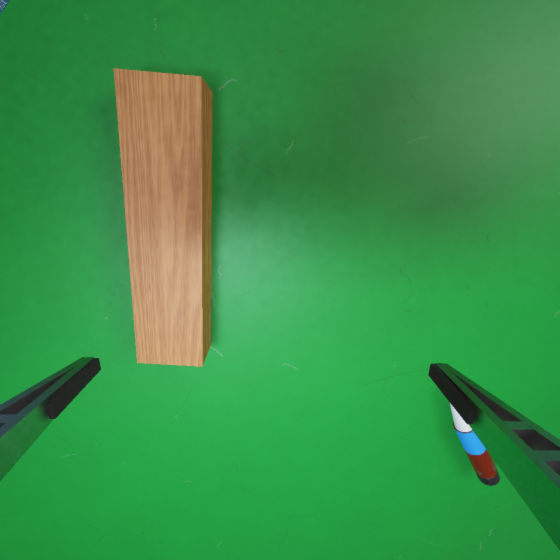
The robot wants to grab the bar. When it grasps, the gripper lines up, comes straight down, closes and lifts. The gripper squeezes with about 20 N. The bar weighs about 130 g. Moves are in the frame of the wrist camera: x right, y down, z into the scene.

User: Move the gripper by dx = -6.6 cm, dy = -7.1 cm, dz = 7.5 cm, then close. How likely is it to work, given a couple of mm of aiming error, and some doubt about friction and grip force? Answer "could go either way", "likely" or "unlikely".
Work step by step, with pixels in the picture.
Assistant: Open fingertips: [62, 200] and [248, 205]
Their height above the table: 3.2 cm
Way in: clear.
Between the pads: nothing. They close 0.4 cm short of it.
Answer: unlikely
